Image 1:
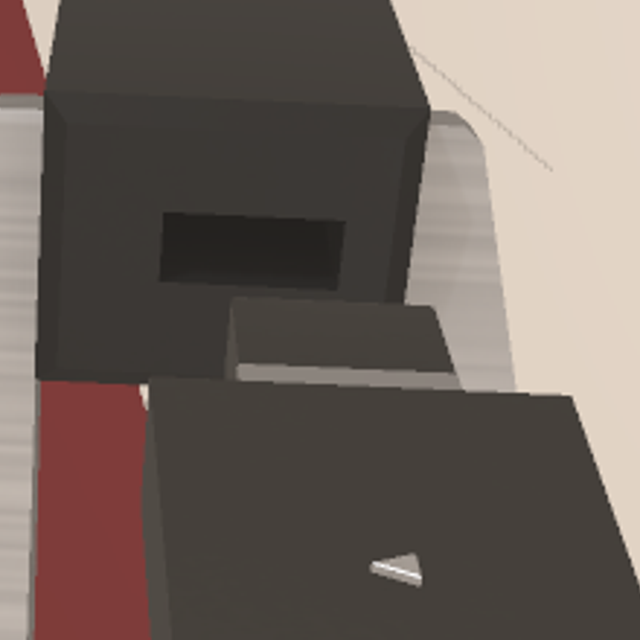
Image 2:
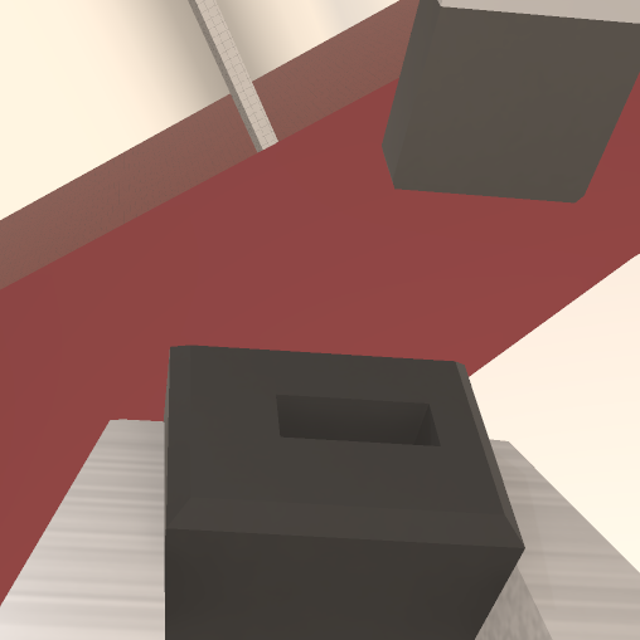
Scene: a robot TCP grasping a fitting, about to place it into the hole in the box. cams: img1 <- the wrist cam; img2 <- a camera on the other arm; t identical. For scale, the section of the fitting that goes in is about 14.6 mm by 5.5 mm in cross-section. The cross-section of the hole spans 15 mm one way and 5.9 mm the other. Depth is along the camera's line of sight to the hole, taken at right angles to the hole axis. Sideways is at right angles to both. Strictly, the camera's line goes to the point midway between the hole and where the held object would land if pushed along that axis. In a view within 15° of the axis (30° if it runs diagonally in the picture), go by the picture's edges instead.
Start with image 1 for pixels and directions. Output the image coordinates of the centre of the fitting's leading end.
(327, 336)

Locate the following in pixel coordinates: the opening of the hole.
(251, 251)

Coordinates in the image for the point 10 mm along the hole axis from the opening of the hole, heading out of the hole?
(255, 294)

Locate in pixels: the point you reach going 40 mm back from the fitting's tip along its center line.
(381, 593)

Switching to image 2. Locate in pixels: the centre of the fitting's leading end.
(477, 178)

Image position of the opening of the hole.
(356, 419)

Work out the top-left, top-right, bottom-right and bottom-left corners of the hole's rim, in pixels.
(275, 394), (429, 403), (440, 446), (280, 437)

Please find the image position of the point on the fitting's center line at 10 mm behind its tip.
(523, 48)

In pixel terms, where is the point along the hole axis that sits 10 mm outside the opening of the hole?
(381, 336)

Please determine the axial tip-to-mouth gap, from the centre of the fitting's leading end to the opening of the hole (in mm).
24.1 mm

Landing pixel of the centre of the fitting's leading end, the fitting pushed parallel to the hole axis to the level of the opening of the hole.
(400, 406)

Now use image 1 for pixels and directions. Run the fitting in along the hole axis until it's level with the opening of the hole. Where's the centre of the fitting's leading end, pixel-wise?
(308, 228)

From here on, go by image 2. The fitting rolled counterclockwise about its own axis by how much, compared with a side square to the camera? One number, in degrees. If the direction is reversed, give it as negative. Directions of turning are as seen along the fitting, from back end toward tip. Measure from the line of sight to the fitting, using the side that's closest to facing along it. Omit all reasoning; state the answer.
22

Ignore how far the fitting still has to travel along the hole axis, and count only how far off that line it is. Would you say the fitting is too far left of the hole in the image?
No

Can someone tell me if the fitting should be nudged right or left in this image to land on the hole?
It should be nudged left.

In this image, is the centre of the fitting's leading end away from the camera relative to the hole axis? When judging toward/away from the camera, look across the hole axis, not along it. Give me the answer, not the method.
yes

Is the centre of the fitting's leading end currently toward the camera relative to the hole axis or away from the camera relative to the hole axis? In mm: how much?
away, 3.6 mm

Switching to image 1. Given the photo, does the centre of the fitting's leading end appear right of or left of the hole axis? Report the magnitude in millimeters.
right, 4.9 mm

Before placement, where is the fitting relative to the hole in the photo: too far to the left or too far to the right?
It's too far to the right.
